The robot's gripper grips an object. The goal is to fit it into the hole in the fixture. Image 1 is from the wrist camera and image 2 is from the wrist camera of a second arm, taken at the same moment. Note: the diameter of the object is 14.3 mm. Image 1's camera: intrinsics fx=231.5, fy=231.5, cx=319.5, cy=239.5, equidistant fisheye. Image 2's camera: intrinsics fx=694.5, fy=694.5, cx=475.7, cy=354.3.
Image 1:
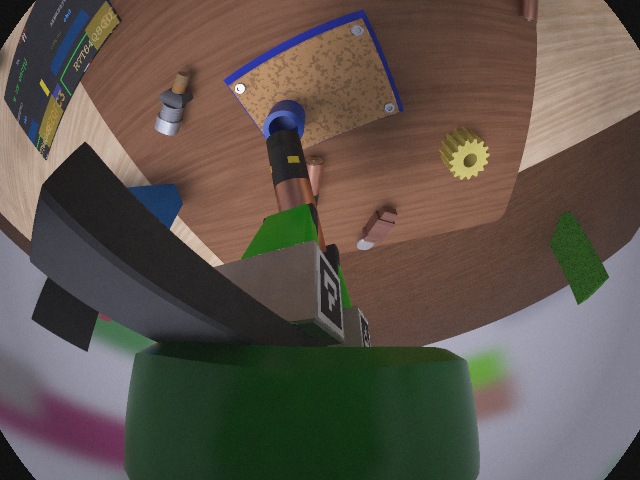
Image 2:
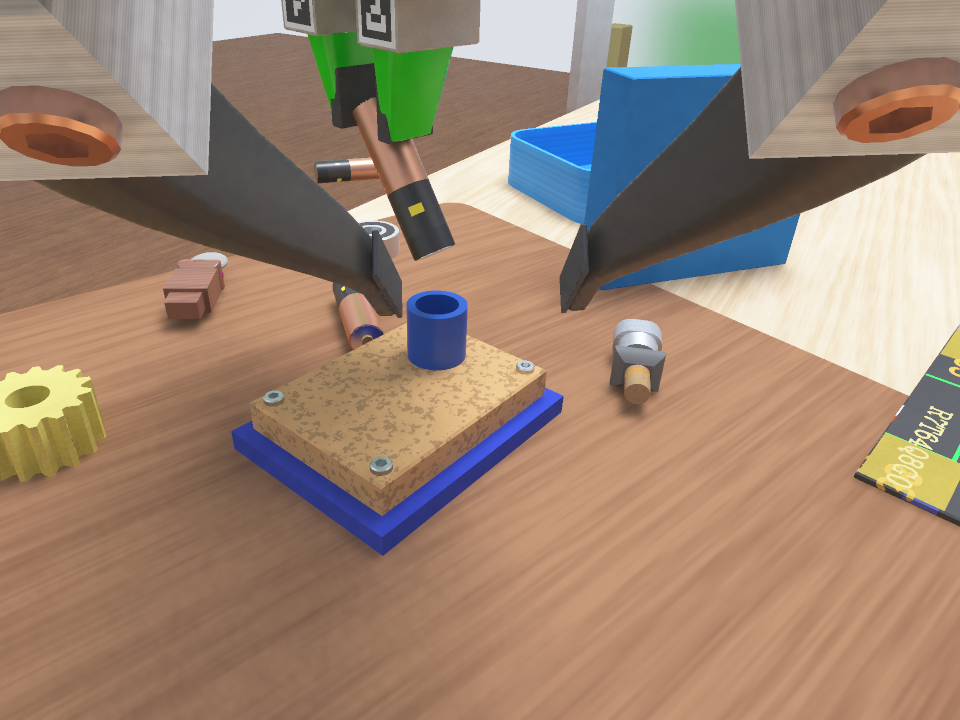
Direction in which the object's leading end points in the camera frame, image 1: [-0.23, -0.97, 0.12]
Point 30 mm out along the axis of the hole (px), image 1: (274, 158)
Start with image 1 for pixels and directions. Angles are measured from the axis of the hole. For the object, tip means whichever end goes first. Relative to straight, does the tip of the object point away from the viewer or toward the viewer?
toward
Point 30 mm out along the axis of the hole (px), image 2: (437, 220)
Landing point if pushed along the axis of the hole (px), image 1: (287, 121)
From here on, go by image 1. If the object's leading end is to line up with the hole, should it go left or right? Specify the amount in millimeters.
Left, 1 mm
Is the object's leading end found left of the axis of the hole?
No
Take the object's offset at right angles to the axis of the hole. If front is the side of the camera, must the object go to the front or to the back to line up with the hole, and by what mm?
To the back, 5 mm.
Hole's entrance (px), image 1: (283, 129)
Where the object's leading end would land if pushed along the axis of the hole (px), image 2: (434, 310)
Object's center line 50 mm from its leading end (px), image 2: (373, 103)
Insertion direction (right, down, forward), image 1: [-0.01, -0.77, 0.64]
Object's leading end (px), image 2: (435, 253)
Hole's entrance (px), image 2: (437, 304)
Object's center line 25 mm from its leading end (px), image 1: (293, 192)
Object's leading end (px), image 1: (282, 139)
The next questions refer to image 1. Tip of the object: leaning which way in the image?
Left
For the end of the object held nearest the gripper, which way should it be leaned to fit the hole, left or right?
left
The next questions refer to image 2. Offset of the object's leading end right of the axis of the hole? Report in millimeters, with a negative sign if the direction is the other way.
-1
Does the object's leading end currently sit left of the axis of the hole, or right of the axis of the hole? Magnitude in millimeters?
Left, 1 mm
